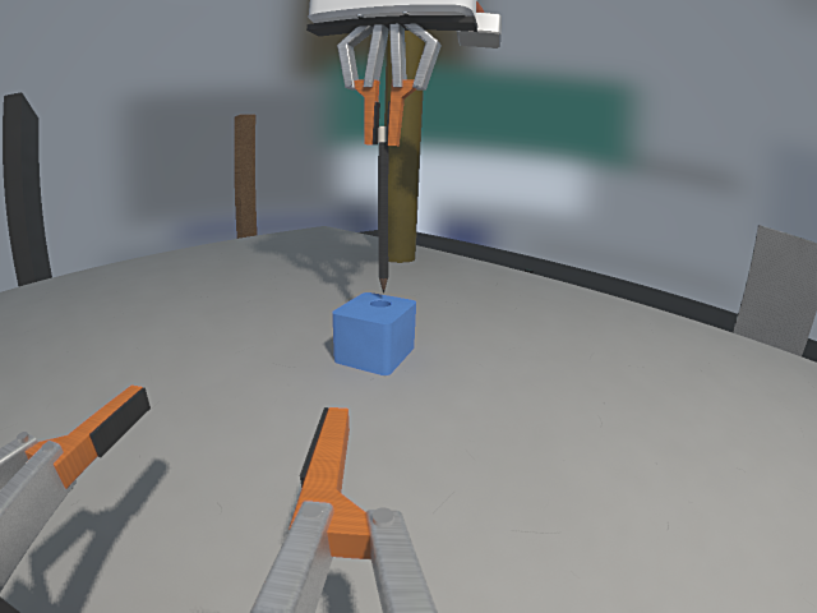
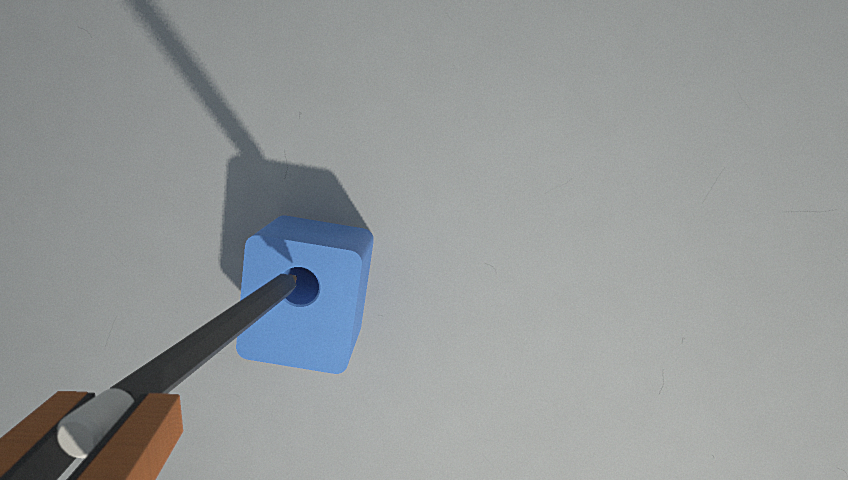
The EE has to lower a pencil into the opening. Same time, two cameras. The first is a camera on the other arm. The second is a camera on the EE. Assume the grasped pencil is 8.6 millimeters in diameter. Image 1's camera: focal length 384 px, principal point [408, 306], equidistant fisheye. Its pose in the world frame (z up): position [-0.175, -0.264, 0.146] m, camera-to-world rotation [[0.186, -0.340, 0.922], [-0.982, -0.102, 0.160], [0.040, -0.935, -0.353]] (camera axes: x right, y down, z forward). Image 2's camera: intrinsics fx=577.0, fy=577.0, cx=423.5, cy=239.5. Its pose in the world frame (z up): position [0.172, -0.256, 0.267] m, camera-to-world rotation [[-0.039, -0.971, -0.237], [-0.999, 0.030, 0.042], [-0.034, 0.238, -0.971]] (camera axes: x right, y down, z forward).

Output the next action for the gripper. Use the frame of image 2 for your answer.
Swing the pencil's rear end 3.0° to the right and 4.4° toward the bottom of the picture, pivoting on its leading end. Shift the pencil 6.4 mm toward the bottom of the picture. Then slide it straight in.
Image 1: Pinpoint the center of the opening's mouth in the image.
[380, 303]
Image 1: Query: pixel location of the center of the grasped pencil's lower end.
[383, 293]
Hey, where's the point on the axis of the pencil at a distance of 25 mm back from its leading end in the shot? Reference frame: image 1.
[383, 262]
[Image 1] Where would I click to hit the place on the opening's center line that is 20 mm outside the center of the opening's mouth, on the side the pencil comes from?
[380, 278]
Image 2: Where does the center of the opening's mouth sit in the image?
[298, 286]
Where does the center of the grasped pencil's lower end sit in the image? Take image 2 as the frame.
[295, 276]
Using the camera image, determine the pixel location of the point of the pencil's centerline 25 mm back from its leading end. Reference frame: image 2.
[274, 291]
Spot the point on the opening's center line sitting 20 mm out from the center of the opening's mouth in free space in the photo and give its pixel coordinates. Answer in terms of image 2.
[285, 303]
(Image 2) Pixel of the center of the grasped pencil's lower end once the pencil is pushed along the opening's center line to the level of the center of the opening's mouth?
[299, 271]
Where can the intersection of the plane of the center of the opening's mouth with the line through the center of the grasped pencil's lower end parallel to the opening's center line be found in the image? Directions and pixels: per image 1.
[383, 300]
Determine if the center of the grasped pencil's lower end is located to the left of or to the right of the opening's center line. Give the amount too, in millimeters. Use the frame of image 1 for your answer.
2.4 mm right
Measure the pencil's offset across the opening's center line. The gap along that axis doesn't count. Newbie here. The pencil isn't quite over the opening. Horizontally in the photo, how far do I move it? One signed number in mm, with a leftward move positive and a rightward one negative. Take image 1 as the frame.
+2.4 mm
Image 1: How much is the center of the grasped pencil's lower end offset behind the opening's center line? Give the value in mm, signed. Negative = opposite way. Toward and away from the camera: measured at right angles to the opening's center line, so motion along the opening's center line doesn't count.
5.9
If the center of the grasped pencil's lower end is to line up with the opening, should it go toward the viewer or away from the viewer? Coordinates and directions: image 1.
toward
